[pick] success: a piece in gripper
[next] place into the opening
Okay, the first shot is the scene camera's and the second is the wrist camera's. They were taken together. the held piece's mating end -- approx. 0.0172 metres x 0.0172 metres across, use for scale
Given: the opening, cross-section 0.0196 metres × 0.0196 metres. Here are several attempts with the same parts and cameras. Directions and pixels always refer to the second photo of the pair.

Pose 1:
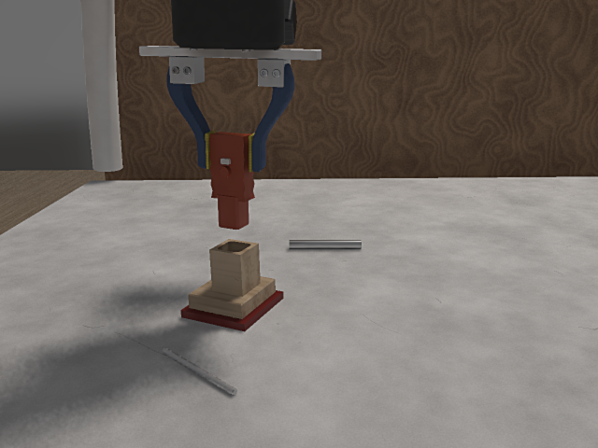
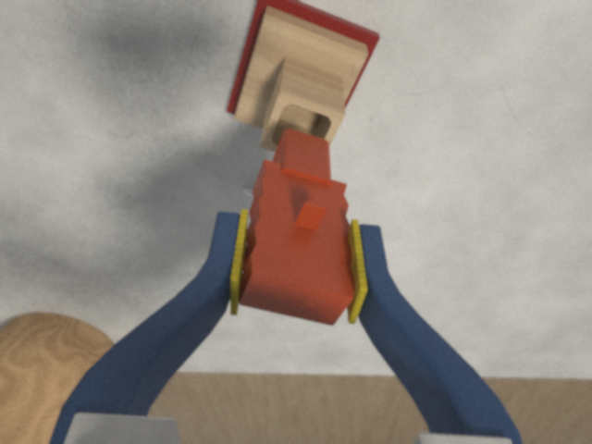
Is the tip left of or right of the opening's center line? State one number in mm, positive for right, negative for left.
0.3
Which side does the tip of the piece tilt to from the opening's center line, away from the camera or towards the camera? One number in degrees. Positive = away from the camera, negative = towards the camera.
0
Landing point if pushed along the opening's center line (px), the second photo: (301, 129)

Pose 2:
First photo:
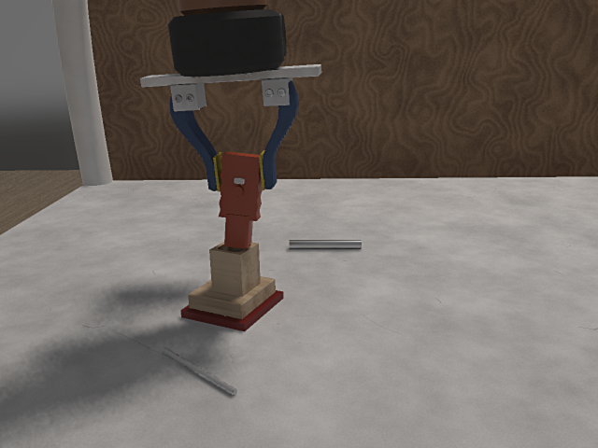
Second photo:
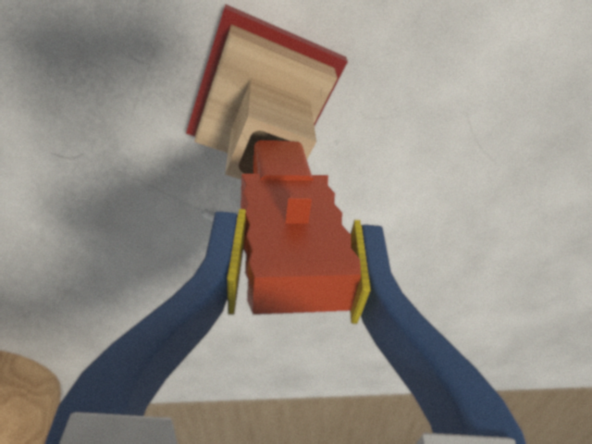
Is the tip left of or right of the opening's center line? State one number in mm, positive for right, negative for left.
2.8
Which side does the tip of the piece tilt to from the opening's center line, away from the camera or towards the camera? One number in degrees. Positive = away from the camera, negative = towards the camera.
4
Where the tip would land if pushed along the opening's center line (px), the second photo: (277, 158)

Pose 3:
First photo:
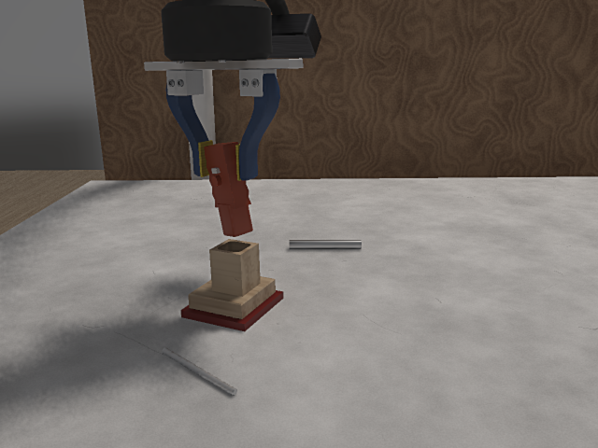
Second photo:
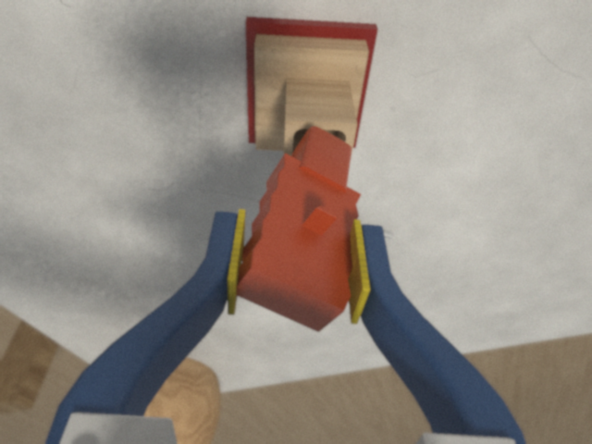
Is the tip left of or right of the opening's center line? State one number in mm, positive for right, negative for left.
1.2
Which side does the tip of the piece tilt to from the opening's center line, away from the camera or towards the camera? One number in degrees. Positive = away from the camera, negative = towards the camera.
2
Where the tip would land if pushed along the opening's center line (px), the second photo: (320, 138)
